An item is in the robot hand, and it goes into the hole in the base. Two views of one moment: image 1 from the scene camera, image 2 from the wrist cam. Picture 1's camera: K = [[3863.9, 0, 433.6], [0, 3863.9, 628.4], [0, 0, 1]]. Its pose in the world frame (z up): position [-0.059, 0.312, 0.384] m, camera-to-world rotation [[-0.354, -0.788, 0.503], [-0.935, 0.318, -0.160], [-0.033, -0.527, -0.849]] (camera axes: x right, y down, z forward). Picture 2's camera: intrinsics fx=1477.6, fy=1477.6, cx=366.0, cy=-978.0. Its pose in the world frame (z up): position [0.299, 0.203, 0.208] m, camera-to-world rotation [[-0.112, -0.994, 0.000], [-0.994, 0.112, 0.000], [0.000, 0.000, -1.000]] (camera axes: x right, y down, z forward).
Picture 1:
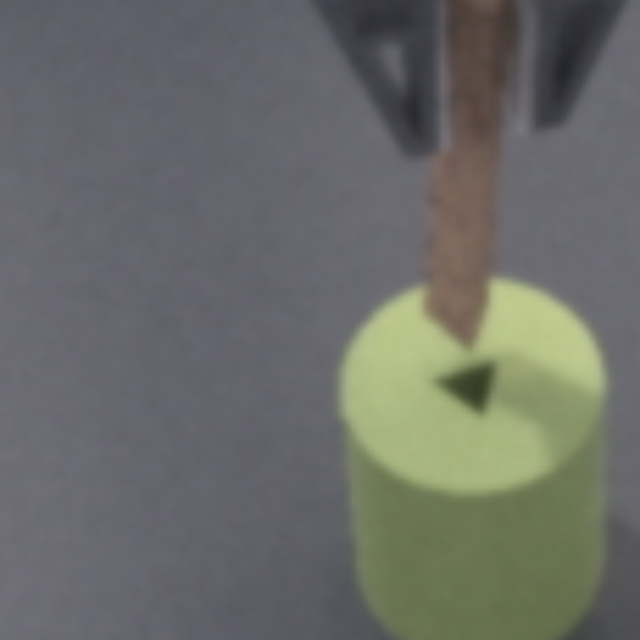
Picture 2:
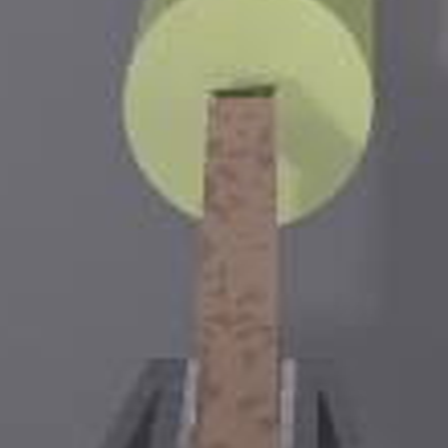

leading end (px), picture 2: [241, 117]
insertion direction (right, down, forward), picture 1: [0.03, 0.53, 0.85]
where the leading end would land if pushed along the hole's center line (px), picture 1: [463, 359]
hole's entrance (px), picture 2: [245, 106]

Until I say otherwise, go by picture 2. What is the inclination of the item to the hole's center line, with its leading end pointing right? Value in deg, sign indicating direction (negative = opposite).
-4

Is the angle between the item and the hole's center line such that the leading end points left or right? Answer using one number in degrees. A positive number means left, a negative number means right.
+4
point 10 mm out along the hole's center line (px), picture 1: [468, 332]
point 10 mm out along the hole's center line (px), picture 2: [238, 173]
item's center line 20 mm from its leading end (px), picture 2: [238, 268]
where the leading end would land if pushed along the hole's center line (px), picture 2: [246, 74]
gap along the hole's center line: 6.7 mm
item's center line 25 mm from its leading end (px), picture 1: [470, 177]

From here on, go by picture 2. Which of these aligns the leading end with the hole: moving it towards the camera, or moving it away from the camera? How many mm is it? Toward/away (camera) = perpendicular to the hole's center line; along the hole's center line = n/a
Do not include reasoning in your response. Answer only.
3.7 mm away

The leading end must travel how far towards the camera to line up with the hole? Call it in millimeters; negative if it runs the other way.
-3.7
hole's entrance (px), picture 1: [470, 385]
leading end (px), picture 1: [461, 323]

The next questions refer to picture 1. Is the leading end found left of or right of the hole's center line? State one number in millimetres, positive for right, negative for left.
-0.7

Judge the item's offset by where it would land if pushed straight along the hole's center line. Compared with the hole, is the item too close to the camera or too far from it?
Too far
